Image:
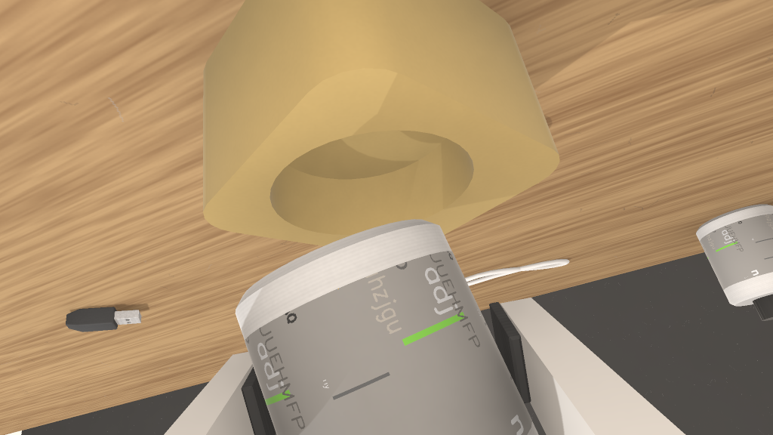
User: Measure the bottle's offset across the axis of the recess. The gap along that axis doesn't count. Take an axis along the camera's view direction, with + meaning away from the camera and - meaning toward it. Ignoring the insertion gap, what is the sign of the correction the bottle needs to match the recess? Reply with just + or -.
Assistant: +
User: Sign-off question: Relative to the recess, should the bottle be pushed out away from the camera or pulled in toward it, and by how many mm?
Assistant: Out away from the camera, 2 mm
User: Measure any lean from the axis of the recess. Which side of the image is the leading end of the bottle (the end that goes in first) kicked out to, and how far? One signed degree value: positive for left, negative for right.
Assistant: 14°
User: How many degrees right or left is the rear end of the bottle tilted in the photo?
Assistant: 14° right.
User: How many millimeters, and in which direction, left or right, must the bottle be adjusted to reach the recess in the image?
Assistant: 10 mm, right
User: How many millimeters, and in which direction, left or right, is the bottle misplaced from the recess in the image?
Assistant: 10 mm, left
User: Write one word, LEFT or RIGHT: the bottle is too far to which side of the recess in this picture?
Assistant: LEFT
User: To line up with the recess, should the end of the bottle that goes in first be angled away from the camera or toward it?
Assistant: away
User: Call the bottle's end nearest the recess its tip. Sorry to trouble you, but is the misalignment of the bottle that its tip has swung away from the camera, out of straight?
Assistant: No
